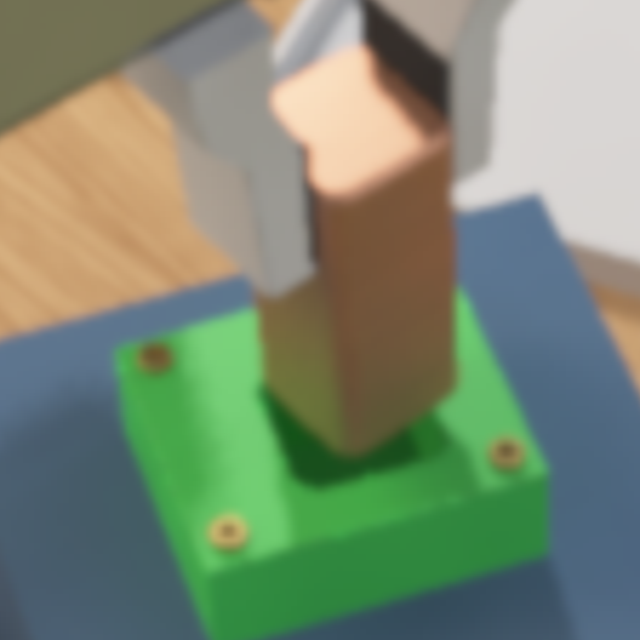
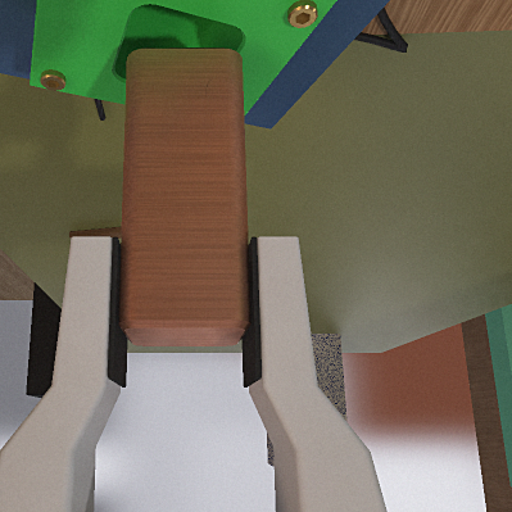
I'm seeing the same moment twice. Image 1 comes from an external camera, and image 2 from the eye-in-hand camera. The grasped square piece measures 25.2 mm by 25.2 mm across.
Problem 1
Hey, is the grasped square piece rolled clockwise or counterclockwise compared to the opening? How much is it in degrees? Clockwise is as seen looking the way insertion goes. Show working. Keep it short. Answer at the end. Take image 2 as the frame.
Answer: Across its tip, its midline runs from (135, 82) to (233, 82)
Matched to the opening, that would run from (137, 71) to (229, 92)
So it's rolled about 19° counterclockwise
Final answer: 19 degrees counterclockwise

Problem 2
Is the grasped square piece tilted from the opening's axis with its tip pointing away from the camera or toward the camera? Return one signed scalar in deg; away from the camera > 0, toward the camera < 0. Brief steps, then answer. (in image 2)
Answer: Tip at (184, 82)
50 mm back along its center line: (184, 288)
If it were straight, that would be at (184, 288)
The difference has a component of 0.0 px away from the camera
At about 1.23 px/mm, that's 0.0 / 1.23 = 0.0 mm
Its rear end leans asin(0.0 / 50) = 0° that way
Final answer: 0
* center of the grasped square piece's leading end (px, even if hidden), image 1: (360, 383)
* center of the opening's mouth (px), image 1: (351, 414)
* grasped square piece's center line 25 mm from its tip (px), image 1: (354, 279)
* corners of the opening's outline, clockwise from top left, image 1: (252, 379), (399, 337), (452, 450), (301, 494)
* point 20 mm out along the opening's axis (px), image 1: (346, 333)
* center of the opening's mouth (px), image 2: (176, 56)
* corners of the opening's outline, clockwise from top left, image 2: (136, 1), (249, 32), (206, 99), (111, 78)
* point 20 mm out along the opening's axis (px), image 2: (175, 132)
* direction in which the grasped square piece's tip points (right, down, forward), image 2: [0.00, -0.97, 0.25]
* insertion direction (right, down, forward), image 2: [0.00, -0.97, 0.25]
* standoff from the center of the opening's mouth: 6.7 mm
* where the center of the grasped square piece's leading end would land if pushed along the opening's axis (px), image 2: (184, 57)
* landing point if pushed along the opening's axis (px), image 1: (361, 409)

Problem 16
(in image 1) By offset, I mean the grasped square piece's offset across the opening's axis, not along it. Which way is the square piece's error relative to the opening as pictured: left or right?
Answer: Right
